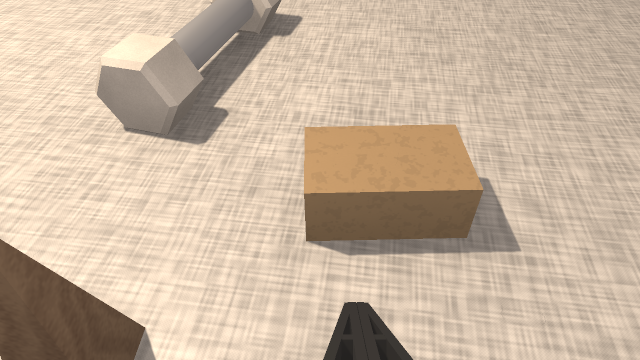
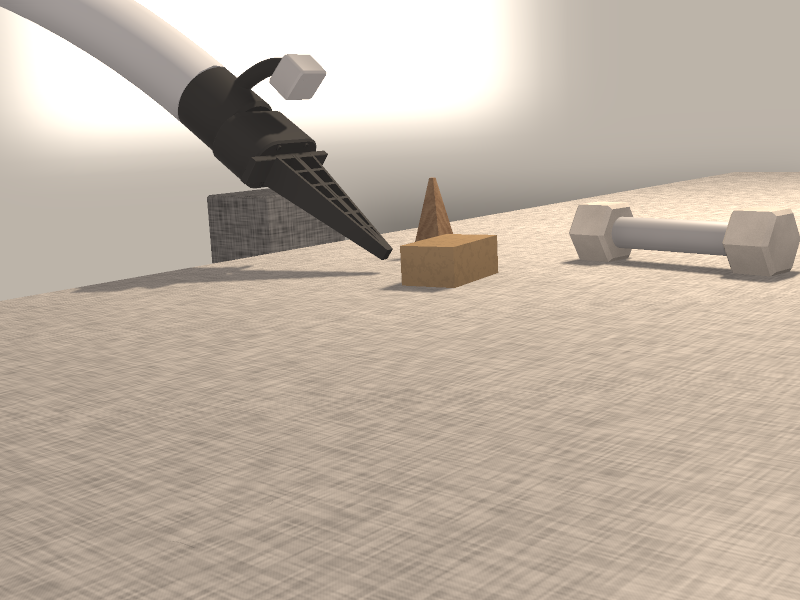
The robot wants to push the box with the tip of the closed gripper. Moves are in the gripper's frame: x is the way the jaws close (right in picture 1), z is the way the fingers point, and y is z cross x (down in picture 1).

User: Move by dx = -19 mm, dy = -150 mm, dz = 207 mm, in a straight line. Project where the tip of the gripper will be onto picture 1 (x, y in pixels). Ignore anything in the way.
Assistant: (315, 10)

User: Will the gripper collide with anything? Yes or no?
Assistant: Yes
